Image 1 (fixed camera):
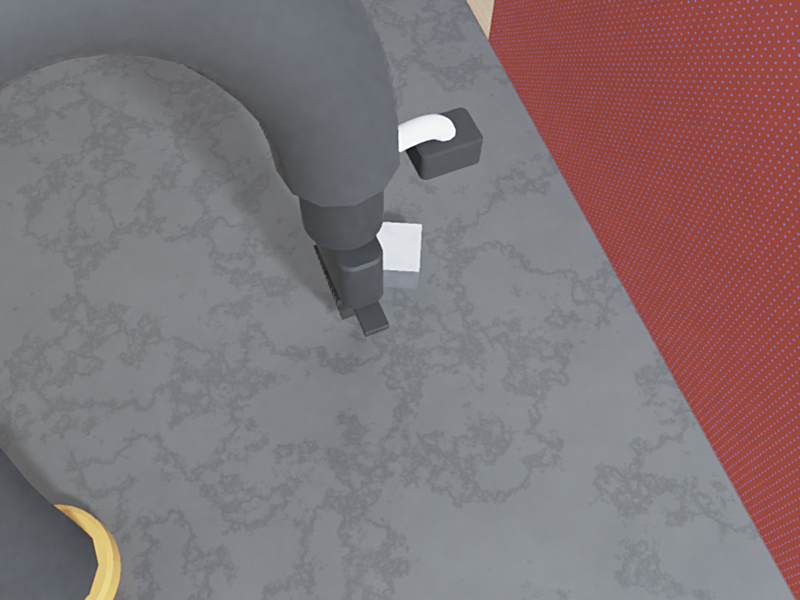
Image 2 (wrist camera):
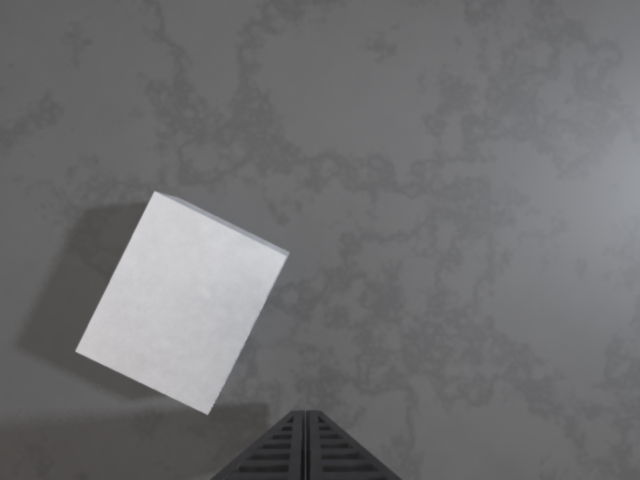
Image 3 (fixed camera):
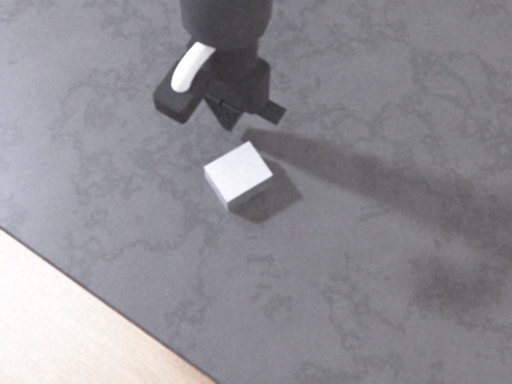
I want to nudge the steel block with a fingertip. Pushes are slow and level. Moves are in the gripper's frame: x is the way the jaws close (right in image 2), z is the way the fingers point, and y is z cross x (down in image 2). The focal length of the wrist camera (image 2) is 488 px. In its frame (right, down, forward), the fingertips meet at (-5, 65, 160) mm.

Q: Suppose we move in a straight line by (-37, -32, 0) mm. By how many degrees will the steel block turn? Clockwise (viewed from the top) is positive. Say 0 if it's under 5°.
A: 21

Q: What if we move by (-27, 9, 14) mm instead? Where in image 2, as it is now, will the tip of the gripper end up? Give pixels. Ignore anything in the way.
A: (229, 446)

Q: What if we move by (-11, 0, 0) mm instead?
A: (272, 437)

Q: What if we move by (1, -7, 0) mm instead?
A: (310, 415)
